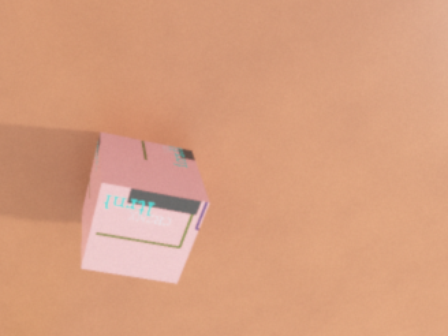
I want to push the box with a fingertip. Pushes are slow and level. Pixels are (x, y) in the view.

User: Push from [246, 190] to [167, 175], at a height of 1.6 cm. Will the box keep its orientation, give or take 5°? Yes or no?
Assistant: No
